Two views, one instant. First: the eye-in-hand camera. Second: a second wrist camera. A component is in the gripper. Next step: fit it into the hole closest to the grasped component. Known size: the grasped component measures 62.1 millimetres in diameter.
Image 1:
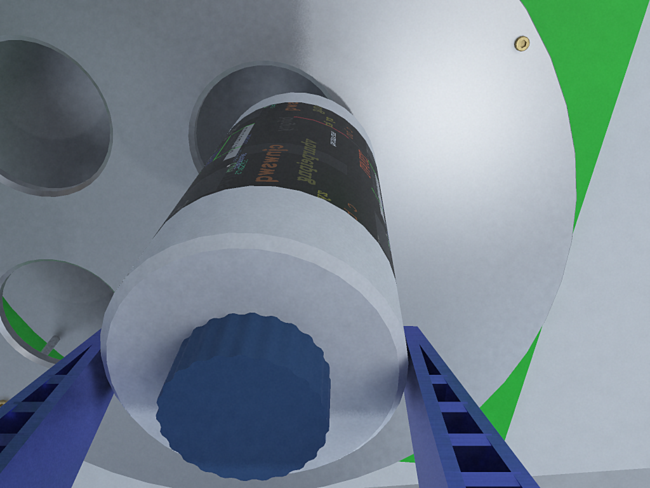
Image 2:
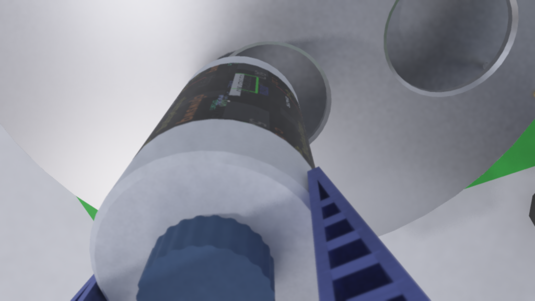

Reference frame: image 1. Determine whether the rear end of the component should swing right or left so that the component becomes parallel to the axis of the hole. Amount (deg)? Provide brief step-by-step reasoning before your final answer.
Leading end at (299, 169)
50 mm back along its center line: (287, 222)
If it were straight, that would be at (291, 216)
The difference has a component of 2.0 px left
At about 3.12 px/mm, that's 2.0 / 3.12 = 0.6 mm
Its rear end leans asin(0.6 / 50) = 1° that way, so its leading end points right
Answer: right, 1 degree

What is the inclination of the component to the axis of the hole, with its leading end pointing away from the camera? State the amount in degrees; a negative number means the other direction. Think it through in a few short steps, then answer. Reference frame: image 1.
Leading end at (299, 169)
50 mm back along its center line: (287, 222)
If it were straight, that would be at (291, 216)
The difference has a component of 6.6 px away from the camera
At about 2.87 px/mm, that's 6.6 / 2.87 = 2.3 mm
Its rear end leans asin(2.3 / 50) = 3° that way, so its leading end points toward the camera
Answer: -3

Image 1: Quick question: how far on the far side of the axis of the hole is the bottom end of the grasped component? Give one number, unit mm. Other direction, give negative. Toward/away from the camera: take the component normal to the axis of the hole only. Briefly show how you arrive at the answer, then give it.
Image 1: leading end at (299, 169), hole at (267, 143)
Image 2: leading end at (239, 115), hole at (269, 103)
Let g be the gap along the axis, d the offset away from image 1's camera, and s the offset to the right in image 1
s ≈ 15.6 mm
In image 1 it looks 4.2 mm out along the axis: 0.28 g + 0.95 d - 0.12 s = 4.2
In image 2 it looks 6.1 mm out along the axis: 0.33 g - 0.93 d + 0.15 s = 6.1
Solving: g = 16.1 mm, d = 1.7 mm
Answer: +1.7
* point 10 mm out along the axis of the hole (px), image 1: (265, 149)
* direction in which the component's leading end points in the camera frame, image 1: [0.03, -0.47, 0.88]
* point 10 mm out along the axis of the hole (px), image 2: (269, 109)
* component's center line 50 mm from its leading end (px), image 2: (232, 154)
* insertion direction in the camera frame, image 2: [0.00, -0.43, 0.90]
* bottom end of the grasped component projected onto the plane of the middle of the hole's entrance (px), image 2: (241, 105)
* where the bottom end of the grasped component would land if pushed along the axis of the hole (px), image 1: (301, 158)
